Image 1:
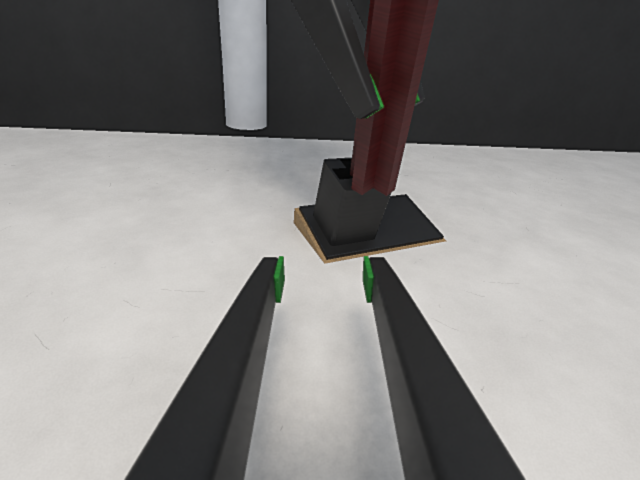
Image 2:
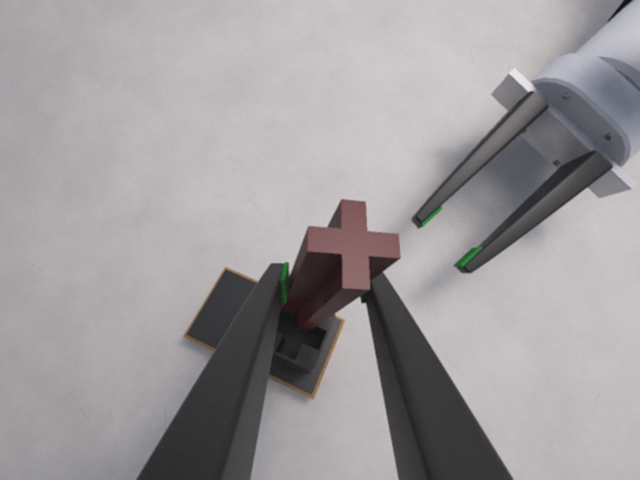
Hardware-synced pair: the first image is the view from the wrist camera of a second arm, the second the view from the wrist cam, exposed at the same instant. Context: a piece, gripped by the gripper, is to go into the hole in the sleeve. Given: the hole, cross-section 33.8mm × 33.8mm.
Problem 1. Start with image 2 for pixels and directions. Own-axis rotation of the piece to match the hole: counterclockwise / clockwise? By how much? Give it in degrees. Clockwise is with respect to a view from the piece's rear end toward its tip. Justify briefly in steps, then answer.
Across its tip, its midline runs from (281, 303) to (329, 305)
Matched to the hole, that would run from (283, 294) to (327, 315)
So it's rolled about 23° counterclockwise
Final answer: 23° clockwise
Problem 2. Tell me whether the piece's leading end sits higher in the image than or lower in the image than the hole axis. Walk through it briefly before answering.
Tip at (305, 304), hole at (297, 329)
Gap along the axis ≈ 2.2 mm
Pushed straight in, it lands at (305, 305)
Its miss has a component of 23.6 px toward the top of the picture
Scale that way ≈ 1.63 px/mm
Offset = 23.6 / 1.63 = 14.5 mm
Final answer: higher
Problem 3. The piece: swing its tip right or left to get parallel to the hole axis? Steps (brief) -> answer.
Tip at (305, 304)
50 mm back along its center line: (321, 285)
If it were straight, that would be at (308, 278)
The difference has a component of 13.0 px right
At about 2.11 px/mm, that's 13.0 / 2.11 = 6.2 mm
Its rear end leans asin(6.2 / 50) = 7° that way, so its tip points left
Final answer: right
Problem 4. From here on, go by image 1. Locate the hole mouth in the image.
(358, 172)
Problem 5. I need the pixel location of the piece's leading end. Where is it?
(371, 182)
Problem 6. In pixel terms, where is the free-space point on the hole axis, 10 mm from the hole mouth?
(362, 158)
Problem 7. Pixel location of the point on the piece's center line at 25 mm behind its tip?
(377, 147)
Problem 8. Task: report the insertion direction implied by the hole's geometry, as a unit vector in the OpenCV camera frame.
[-0.16, 0.73, 0.67]
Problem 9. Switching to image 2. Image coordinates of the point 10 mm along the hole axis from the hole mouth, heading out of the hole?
(297, 325)
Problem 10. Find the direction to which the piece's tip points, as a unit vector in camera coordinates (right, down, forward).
[-0.19, 0.35, 0.92]
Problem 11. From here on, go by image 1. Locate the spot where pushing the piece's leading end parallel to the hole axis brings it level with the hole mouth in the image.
(371, 185)
